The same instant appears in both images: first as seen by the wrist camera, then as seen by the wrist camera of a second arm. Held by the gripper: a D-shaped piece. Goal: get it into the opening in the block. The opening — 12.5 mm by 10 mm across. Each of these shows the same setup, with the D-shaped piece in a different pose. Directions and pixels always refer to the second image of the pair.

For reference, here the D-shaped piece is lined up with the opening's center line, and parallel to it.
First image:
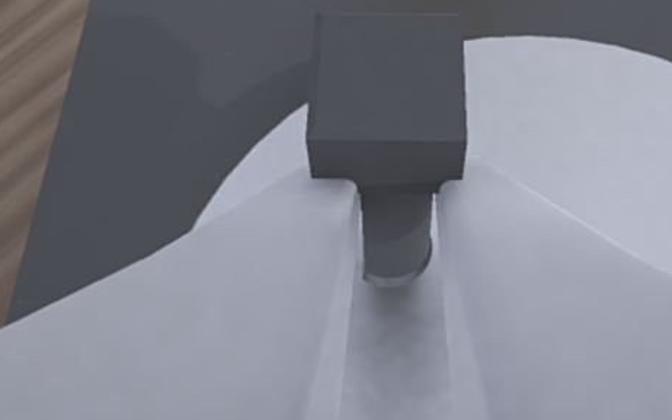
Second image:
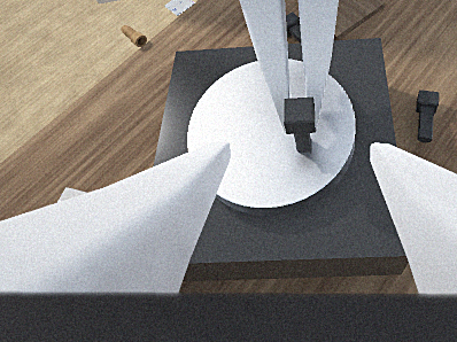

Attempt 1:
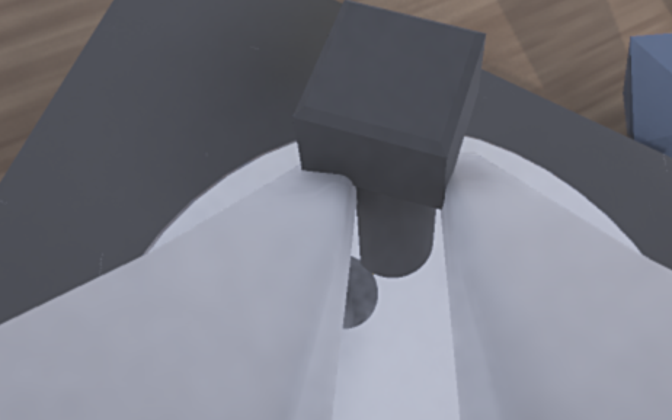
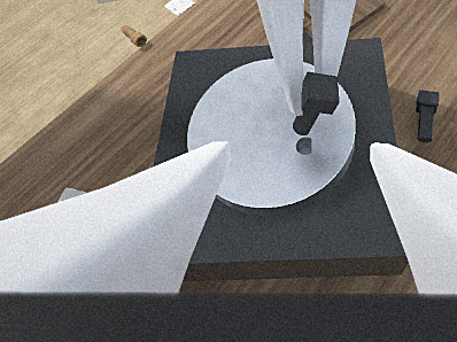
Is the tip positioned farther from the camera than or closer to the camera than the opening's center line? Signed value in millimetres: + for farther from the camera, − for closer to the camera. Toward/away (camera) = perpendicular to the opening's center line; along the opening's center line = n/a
-0.3
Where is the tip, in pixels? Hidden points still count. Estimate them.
[302, 127]
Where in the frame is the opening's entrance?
[305, 145]
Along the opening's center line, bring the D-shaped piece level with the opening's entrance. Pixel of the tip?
[305, 146]

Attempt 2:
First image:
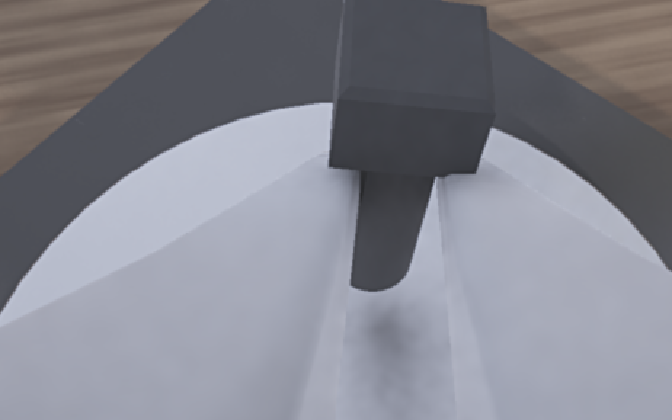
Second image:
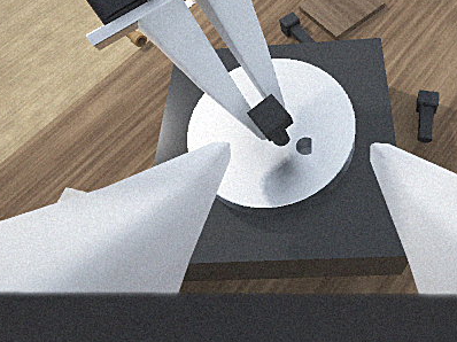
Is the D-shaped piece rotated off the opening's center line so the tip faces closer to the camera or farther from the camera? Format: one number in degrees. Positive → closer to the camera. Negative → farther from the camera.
-11
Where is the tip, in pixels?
[281, 137]
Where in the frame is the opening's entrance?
[305, 145]
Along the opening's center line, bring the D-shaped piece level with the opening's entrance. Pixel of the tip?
[284, 147]
